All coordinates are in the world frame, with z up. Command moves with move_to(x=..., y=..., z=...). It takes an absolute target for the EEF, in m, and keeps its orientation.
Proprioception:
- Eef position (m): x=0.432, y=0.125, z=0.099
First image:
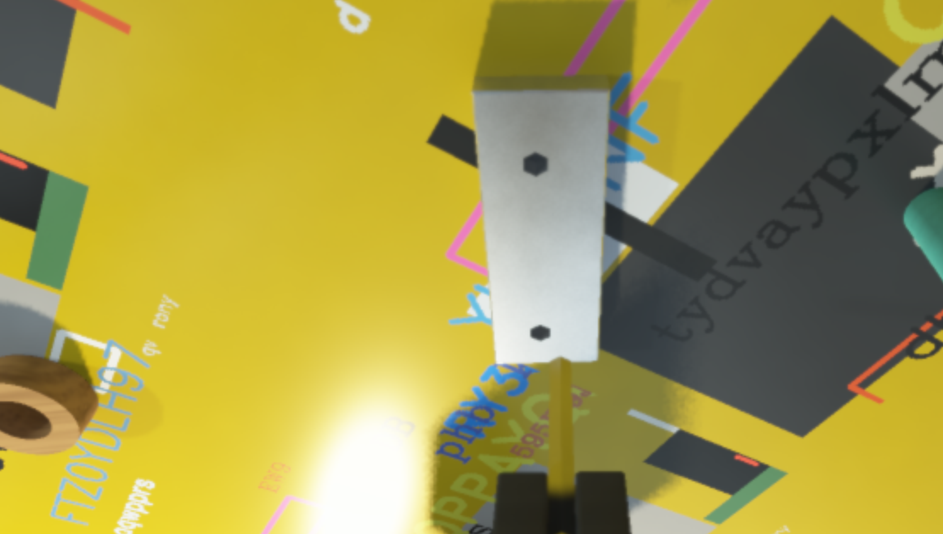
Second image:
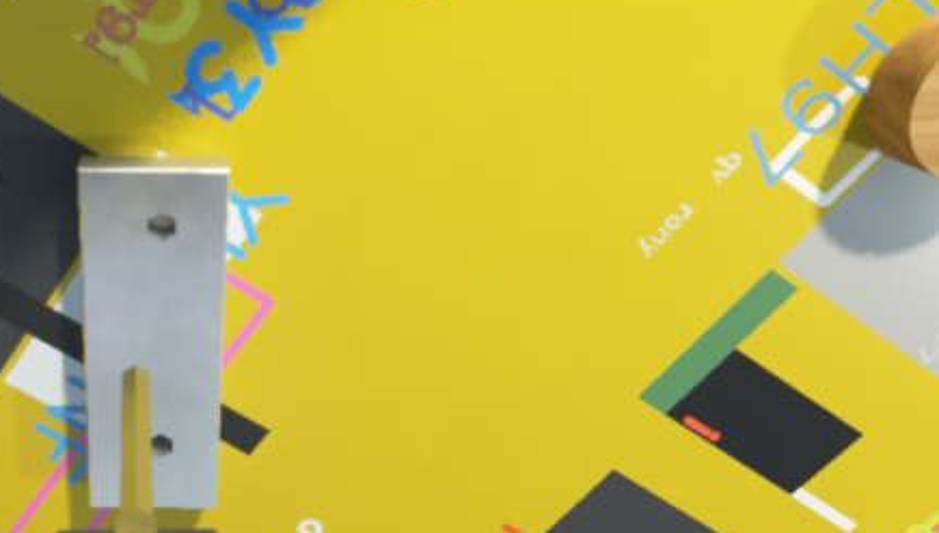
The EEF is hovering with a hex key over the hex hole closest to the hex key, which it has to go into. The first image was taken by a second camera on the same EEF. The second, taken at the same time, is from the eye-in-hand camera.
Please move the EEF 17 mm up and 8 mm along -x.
move_to(x=0.424, y=0.125, z=0.116)
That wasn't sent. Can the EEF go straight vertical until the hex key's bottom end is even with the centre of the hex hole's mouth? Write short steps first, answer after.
Now at x=0.432, y=0.125, z=0.099
Move by x=0.000, y=0.000, z=-0.028
x: 0.432 + 0.000 = 0.432
y: 0.125 + 0.000 = 0.125
z: 0.099 - 0.028 = 0.071
So: move_to(x=0.432, y=0.125, z=0.071)
